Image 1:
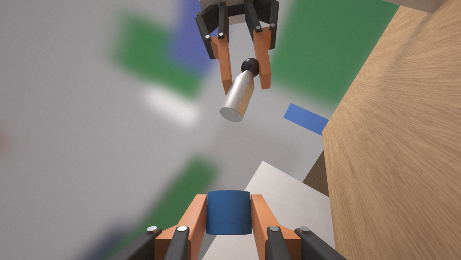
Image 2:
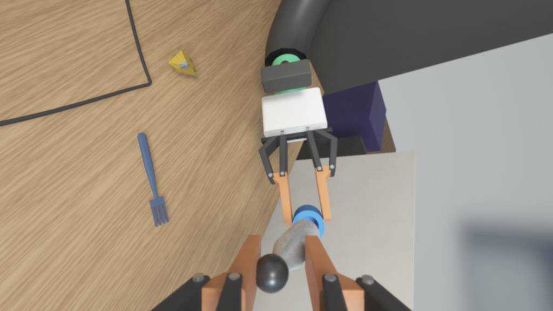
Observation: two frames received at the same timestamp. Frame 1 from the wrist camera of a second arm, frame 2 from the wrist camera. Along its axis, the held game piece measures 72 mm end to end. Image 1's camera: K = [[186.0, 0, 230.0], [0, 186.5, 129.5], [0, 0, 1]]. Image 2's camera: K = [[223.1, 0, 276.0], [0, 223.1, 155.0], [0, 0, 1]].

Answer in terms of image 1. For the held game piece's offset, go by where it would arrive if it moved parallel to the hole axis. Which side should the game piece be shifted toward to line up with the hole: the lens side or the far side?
the far side

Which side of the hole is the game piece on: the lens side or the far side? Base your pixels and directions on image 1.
the lens side

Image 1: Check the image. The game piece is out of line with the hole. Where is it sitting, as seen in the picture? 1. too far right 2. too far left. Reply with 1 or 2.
1

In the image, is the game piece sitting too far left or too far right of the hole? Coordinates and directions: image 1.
Right

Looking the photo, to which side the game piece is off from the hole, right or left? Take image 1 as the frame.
Right

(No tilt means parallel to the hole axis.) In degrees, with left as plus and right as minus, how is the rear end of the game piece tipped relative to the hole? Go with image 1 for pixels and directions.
-20°

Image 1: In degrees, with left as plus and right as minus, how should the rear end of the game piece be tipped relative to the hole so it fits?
+20°
